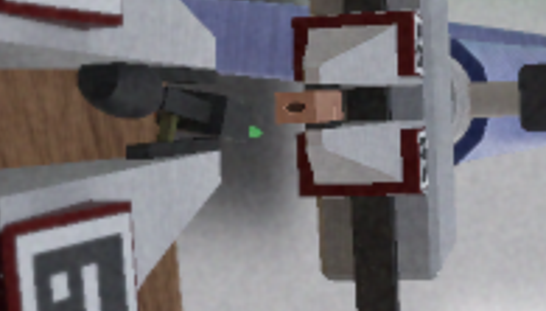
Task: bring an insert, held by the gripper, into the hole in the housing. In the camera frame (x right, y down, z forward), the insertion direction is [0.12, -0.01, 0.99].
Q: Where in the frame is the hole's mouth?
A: (295, 107)
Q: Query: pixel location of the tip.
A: (251, 131)
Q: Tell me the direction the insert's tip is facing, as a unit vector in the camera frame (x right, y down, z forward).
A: [0.15, 0.15, 0.98]
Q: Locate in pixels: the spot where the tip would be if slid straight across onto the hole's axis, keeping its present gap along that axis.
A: (250, 109)
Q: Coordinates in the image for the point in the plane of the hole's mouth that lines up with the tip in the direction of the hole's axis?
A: (296, 126)
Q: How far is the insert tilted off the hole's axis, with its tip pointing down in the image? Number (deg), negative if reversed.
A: 9
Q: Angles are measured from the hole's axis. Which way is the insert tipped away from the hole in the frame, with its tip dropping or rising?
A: dropping
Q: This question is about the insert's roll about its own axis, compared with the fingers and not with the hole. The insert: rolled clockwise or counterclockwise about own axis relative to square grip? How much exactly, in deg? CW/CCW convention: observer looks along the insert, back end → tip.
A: Unclear from this view: somewhere between 15° clockwise and 21° counterclockwise. A closer look or another angle would help.
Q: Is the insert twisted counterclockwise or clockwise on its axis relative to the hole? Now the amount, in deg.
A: Unclear from this view: somewhere between 20° clockwise and 17° counterclockwise. I'd look again from closer, or from another side.
